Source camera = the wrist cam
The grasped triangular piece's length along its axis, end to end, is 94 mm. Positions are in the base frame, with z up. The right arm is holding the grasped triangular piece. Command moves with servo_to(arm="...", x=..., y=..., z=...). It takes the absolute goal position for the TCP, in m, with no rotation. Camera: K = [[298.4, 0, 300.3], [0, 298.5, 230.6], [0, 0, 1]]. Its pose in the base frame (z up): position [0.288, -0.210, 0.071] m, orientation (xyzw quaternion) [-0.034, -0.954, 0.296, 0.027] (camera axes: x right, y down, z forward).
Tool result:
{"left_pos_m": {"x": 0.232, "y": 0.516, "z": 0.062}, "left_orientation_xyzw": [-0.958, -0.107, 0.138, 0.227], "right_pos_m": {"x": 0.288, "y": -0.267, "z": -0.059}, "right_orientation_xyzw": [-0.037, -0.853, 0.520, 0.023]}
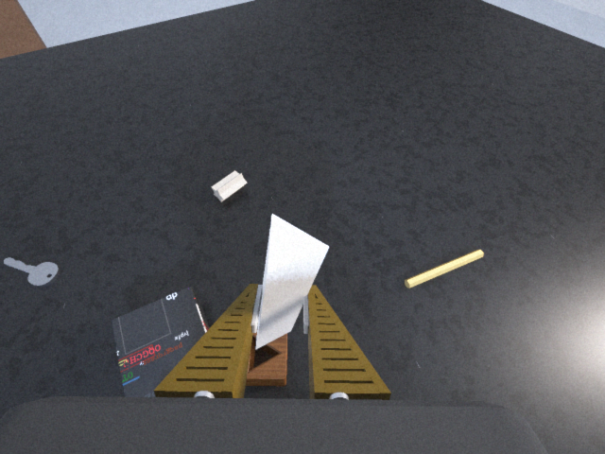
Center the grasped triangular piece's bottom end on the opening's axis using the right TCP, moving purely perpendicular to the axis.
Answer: servo_to(arm="right", x=0.296, y=-0.264, z=-0.059)

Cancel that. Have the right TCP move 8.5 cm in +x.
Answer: servo_to(arm="right", x=0.373, y=-0.267, z=-0.059)
